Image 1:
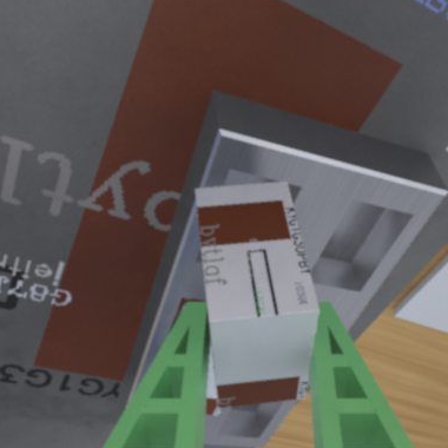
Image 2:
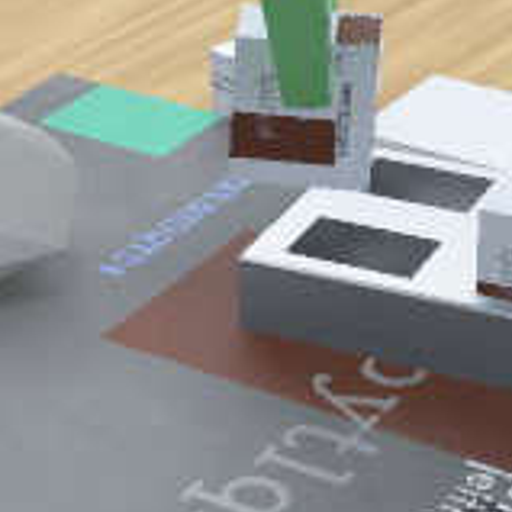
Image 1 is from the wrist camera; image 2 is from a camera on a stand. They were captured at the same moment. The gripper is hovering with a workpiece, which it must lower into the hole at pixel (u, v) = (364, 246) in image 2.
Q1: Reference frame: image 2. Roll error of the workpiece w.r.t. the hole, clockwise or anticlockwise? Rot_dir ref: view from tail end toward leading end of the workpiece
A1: anticlockwise
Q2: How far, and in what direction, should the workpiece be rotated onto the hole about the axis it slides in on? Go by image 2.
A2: 20 degrees clockwise
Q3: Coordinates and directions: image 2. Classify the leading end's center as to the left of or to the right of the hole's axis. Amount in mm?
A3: left, 15.6 mm
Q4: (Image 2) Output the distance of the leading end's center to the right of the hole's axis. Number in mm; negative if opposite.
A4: -15.6
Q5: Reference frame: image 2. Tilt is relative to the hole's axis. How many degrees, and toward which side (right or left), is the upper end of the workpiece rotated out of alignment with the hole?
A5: 4° to the right
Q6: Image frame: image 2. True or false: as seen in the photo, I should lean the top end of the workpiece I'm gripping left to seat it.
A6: True
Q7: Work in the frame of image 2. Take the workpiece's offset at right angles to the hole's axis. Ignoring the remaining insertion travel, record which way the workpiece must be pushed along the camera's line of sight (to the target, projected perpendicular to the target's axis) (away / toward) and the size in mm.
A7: Away, 2.2 mm
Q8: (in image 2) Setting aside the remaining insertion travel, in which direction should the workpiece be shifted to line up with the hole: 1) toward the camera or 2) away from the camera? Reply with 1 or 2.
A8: 2
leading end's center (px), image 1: (242, 238)
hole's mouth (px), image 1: (245, 226)
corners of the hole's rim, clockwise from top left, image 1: (229, 169), (301, 186), (259, 273), (195, 261)
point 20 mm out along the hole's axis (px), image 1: (253, 272)
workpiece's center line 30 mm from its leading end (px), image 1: (258, 335)
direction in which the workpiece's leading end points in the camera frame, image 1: [-0.13, -0.81, 0.57]
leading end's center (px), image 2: (301, 167)
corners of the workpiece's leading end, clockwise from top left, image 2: (237, 143), (372, 155), (367, 192), (228, 180)
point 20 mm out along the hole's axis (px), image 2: (364, 175)
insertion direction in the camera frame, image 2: [0.01, 0.89, 0.47]
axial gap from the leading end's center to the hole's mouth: 23.4 mm
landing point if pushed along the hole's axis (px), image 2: (302, 251)
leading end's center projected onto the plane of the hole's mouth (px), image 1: (233, 183)
